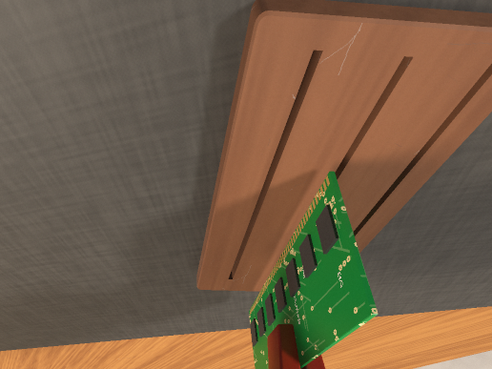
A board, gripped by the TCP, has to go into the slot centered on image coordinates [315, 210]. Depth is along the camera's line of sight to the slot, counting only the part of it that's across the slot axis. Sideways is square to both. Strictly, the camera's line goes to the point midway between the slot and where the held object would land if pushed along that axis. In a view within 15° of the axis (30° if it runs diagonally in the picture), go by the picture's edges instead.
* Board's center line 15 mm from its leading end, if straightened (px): [283, 291]
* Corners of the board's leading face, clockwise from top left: [325, 177], [330, 177], [252, 309], [249, 308]
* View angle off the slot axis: 50.2°

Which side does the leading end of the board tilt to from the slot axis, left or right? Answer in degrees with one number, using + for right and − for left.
0.0

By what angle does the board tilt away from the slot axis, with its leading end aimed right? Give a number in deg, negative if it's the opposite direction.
0.0
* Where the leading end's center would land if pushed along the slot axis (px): [277, 256]
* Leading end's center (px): [278, 262]
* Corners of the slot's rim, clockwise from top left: [398, 65], [407, 66], [276, 278], [271, 278]

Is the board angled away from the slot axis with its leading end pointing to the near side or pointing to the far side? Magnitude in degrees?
0.0°
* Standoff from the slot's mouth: 3.0 mm

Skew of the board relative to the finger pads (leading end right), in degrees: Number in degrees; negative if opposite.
0.0

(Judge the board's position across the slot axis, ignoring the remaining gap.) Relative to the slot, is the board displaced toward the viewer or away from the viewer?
Away from the viewer

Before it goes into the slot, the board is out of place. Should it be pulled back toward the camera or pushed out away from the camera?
Pulled back

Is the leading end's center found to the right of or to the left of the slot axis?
Left

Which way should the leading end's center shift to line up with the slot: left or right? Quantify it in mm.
17.7 mm right

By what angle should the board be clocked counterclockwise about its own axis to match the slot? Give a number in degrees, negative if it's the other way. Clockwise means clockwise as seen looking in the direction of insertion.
0.0
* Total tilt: 0.0°
